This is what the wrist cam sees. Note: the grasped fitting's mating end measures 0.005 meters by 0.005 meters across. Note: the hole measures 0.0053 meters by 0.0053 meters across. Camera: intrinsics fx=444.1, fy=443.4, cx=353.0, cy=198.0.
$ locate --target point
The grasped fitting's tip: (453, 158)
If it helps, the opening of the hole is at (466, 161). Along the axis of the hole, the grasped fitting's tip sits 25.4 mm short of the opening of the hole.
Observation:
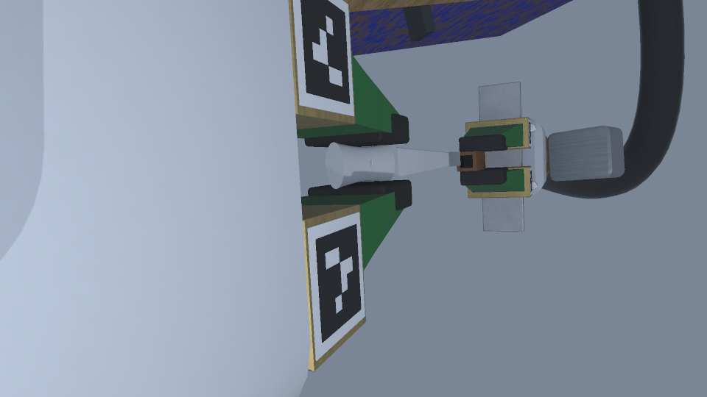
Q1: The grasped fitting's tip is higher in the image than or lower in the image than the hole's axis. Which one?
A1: higher
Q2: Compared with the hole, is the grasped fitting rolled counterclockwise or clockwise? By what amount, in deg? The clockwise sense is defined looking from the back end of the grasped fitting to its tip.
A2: 0°
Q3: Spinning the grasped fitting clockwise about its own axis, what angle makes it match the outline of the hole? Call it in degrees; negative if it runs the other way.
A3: 0
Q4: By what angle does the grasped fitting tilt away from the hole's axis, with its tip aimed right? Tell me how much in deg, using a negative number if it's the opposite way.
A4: 7
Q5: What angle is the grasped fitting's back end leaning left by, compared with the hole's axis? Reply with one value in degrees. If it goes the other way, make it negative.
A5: 7
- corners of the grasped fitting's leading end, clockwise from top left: (447, 152), (460, 151), (460, 165), (447, 166)
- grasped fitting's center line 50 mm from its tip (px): (392, 162)
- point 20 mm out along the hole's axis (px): (455, 162)
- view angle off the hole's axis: 11°
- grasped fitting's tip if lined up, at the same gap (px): (452, 162)
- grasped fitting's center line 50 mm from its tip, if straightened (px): (412, 161)
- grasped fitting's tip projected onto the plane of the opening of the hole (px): (467, 158)
